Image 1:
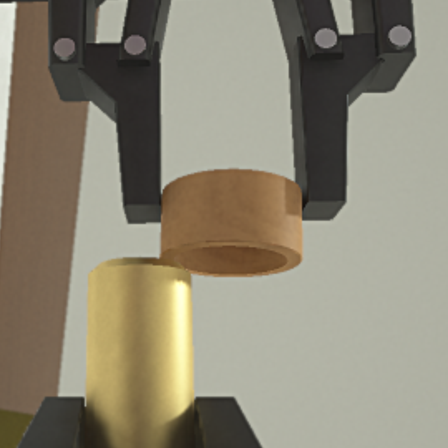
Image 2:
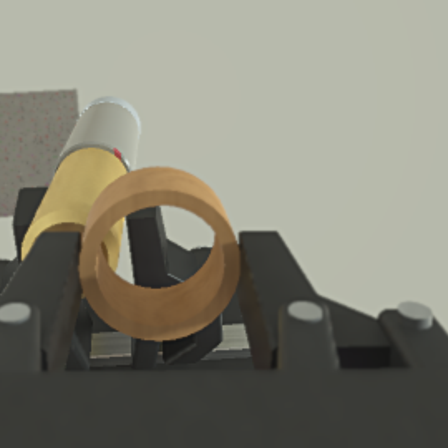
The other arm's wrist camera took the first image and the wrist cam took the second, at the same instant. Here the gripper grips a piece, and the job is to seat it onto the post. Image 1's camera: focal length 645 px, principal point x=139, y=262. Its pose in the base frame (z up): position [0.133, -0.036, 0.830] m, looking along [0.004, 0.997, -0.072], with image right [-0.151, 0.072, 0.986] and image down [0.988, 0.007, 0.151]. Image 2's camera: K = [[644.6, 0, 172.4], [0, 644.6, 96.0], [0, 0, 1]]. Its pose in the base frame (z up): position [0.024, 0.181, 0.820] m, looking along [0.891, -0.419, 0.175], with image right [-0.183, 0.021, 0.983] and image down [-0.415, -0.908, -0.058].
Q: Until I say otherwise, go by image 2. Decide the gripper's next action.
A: Swing the piece's tail end 2 degrees to the left, pivoting on its leading end. Shift the piece 17.3 mm to the left and 9.4 mm away from the viewer. Then slide it straight on.
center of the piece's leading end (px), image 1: x=230, y=261
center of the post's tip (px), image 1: x=139, y=266
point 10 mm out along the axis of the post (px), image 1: x=139, y=219
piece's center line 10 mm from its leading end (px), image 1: x=230, y=216
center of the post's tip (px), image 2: x=69, y=259
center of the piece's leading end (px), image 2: x=157, y=235
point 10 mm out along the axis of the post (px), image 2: x=61, y=282
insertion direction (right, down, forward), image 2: [-0.02, -0.21, 0.98]
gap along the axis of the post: 2.3 mm
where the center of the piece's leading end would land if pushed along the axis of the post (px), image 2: x=157, y=230
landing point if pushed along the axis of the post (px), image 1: x=230, y=272
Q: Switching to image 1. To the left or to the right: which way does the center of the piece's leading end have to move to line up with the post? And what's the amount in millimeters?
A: left, 18.5 mm
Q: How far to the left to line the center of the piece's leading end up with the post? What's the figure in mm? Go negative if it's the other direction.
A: 18.5
